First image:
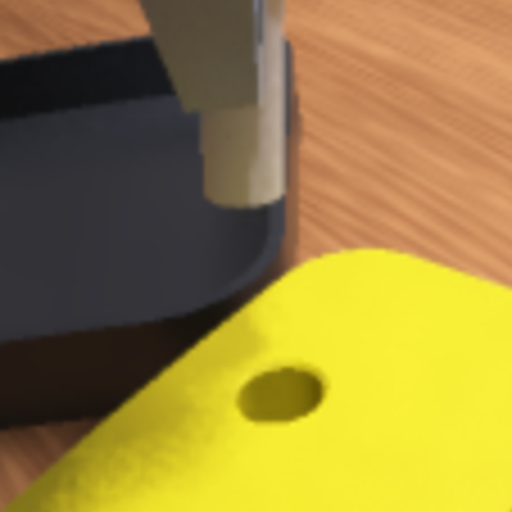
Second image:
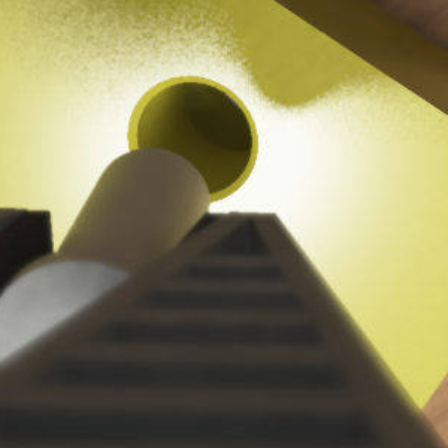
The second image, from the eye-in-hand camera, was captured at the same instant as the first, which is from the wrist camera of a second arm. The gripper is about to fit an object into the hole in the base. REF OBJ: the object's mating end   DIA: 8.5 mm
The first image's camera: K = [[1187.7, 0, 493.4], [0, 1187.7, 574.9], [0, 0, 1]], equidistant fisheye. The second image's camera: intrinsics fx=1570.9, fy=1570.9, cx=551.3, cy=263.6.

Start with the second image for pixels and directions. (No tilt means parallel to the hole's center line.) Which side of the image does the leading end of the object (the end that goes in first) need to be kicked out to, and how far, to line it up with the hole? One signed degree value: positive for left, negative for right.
-5°
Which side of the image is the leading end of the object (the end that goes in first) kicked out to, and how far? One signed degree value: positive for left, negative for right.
5°
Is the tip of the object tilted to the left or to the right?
The tip is tilted to the left.
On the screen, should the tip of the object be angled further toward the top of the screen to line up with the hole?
No
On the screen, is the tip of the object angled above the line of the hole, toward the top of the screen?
Yes
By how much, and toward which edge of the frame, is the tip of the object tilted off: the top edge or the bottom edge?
6° toward the top edge
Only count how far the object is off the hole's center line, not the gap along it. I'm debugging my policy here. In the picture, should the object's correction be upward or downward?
Downward
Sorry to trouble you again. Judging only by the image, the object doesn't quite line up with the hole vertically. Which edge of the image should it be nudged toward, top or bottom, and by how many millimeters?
Bottom, 0.9 mm
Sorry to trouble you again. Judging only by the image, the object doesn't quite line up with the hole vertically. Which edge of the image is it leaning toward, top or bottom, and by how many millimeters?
Top, 0.9 mm
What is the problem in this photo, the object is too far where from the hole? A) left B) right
B
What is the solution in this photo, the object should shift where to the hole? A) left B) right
A
